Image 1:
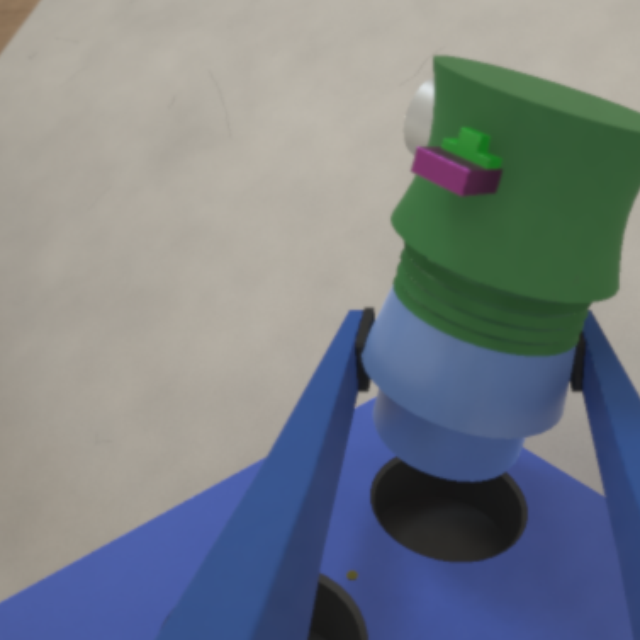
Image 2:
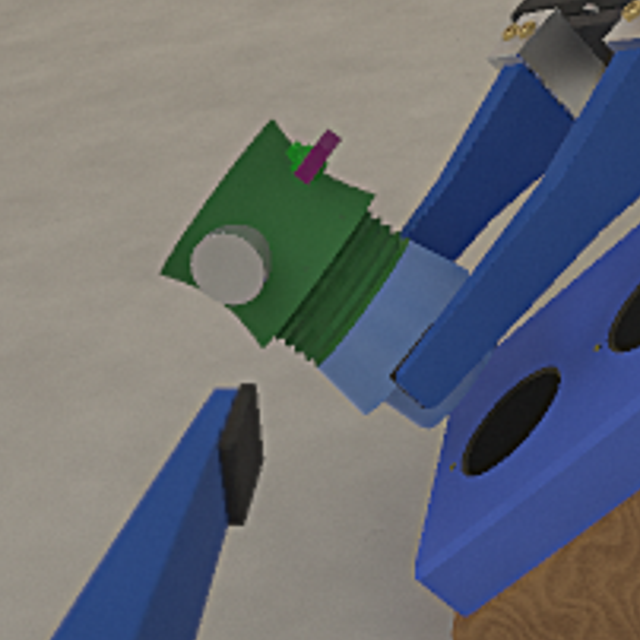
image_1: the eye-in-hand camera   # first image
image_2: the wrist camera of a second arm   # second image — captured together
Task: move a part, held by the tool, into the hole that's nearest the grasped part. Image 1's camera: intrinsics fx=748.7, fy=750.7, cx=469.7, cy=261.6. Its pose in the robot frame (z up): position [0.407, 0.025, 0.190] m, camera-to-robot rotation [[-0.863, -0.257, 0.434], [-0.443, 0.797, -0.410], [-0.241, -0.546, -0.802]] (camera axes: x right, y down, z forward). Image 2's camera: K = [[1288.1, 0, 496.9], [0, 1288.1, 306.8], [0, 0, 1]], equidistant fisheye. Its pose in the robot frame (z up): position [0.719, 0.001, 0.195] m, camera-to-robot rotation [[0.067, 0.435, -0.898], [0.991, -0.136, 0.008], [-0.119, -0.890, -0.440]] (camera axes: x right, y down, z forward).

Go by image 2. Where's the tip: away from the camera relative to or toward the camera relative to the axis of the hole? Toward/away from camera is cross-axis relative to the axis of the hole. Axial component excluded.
toward
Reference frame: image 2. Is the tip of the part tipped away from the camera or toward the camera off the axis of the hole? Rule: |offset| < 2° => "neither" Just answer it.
toward
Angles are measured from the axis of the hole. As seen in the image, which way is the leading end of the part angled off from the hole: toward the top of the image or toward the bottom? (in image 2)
top
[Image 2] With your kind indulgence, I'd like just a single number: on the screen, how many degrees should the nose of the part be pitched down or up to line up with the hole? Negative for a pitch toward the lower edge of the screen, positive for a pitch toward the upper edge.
-6°
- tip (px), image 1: (445, 433)
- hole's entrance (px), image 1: (449, 499)
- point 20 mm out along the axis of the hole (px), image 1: (466, 420)
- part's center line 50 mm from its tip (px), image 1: (522, 196)
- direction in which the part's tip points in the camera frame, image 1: [-0.28, 0.90, 0.33]
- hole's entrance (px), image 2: (509, 420)
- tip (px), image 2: (463, 376)
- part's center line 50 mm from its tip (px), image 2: (283, 245)
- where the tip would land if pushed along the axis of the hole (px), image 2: (515, 422)
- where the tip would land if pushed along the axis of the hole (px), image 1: (432, 496)
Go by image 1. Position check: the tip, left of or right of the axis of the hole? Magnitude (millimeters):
left, 3 mm
